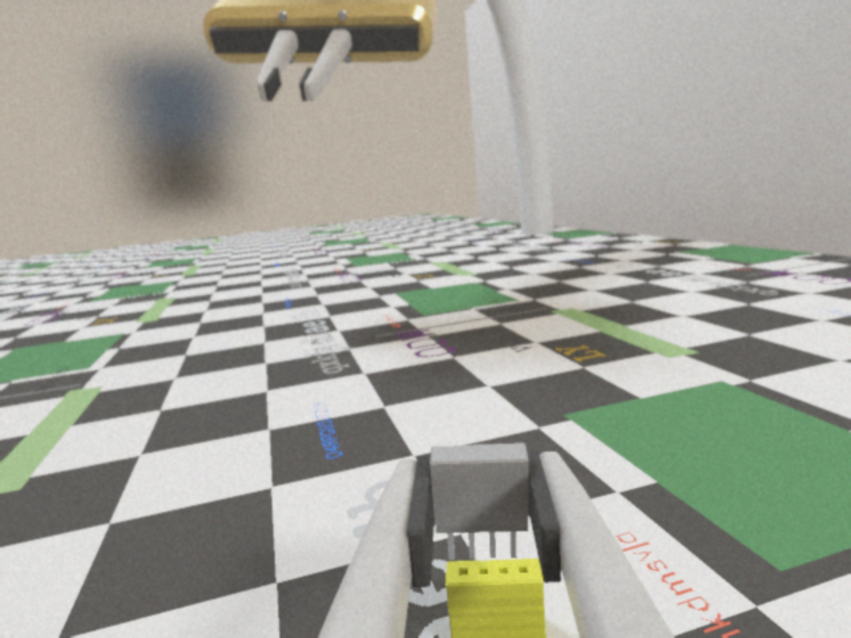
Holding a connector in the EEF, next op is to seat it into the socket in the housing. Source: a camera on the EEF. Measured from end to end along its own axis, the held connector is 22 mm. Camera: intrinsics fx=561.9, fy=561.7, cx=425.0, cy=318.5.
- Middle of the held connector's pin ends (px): (482, 556)
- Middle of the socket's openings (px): (493, 570)
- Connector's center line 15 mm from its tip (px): (479, 486)
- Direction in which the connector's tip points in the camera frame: [0.07, 0.92, 0.39]
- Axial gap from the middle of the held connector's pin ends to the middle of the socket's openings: 5.0 mm
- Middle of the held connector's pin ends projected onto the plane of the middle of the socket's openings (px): (484, 581)

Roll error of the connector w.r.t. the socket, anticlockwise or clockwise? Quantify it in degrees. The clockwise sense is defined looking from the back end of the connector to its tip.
0°

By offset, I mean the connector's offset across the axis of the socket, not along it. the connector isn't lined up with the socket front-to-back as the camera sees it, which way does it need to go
back, away from the camera

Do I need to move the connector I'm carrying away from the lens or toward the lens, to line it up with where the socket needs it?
I need to move it away from the lens.

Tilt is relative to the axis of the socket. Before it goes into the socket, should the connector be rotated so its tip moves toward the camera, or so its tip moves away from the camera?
It should be rotated so its tip moves toward the camera.

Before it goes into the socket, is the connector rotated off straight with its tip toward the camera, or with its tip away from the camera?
It's rotated with its tip away from the camera.
